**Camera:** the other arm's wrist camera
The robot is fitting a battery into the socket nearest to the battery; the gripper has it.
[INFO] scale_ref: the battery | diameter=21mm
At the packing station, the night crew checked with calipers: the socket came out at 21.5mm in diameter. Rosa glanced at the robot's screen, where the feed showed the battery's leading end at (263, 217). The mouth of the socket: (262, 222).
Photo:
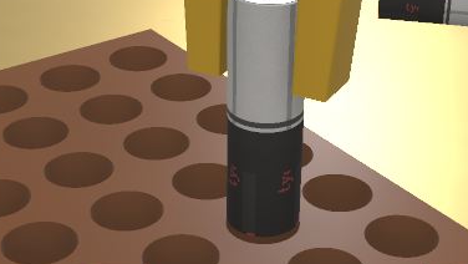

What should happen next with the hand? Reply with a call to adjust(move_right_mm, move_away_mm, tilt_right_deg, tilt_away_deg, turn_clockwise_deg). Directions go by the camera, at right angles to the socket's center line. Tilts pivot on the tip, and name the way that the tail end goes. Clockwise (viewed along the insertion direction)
adjust(0.0, 0.0, 0, 0, 0)
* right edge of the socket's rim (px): (299, 223)
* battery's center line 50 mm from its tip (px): (266, 60)
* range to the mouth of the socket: 32.6 cm
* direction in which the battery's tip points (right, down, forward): [-0.03, 0.85, 0.53]
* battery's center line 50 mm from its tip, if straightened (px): (266, 60)
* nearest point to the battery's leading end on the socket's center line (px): (263, 217)
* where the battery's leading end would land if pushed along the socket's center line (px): (262, 222)
